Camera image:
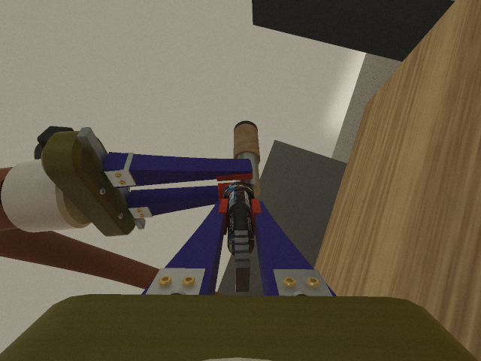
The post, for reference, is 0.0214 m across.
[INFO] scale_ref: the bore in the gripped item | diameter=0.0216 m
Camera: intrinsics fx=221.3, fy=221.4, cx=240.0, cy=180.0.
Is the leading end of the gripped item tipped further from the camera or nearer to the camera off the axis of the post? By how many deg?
13.8° further
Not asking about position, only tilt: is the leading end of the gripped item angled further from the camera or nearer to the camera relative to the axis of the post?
Further
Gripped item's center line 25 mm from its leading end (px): x=239, y=215
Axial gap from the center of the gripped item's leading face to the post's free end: 3.4 mm
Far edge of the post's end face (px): x=247, y=199
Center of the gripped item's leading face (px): x=238, y=194
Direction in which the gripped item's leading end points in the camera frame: [-0.04, -0.58, 0.82]
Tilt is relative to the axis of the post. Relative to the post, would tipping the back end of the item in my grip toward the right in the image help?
No
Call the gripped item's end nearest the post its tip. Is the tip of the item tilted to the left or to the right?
The tip is tilted to the left.
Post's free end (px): x=247, y=191
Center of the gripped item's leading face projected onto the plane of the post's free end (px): x=238, y=191
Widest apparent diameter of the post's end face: 25 px
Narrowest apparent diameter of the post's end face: 15 px
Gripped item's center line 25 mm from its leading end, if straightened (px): x=238, y=220
